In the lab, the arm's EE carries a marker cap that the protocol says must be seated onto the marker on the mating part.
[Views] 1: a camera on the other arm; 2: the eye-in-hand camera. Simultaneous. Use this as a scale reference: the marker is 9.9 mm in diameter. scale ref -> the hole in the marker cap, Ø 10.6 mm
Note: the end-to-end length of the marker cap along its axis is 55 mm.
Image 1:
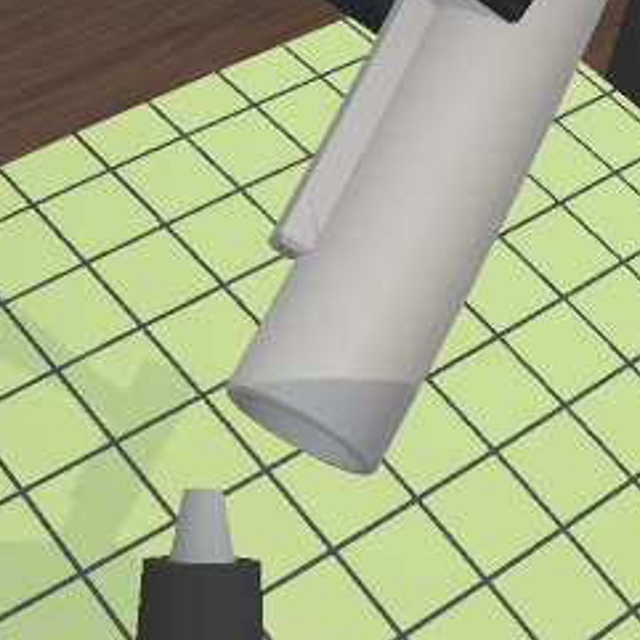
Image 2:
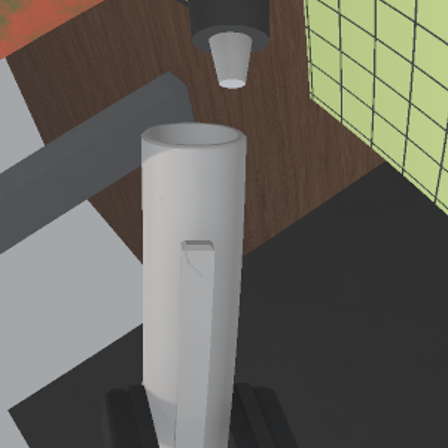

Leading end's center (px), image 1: (298, 433)
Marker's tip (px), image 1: (203, 489)
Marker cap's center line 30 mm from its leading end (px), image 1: (473, 97)
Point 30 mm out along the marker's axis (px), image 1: (198, 91)
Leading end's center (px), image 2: (193, 133)
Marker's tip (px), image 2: (232, 83)
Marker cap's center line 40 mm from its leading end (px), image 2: (186, 415)
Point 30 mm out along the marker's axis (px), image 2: (231, 354)
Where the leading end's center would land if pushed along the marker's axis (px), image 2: (193, 100)
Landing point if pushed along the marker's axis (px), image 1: (297, 491)
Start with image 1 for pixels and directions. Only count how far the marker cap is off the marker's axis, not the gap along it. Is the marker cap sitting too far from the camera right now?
No
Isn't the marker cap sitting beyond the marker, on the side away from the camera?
No
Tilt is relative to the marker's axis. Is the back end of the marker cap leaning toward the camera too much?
No
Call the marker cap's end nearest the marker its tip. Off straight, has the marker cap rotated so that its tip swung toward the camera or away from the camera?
Toward the camera
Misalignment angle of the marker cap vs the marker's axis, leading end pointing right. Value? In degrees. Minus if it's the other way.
-29
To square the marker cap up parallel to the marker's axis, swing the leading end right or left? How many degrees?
Right, 29°
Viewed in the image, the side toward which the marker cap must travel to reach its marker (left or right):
Left
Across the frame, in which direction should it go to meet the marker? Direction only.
left
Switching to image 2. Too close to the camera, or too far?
Too far.
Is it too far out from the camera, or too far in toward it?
Too far out from the camera, 5.7 mm.
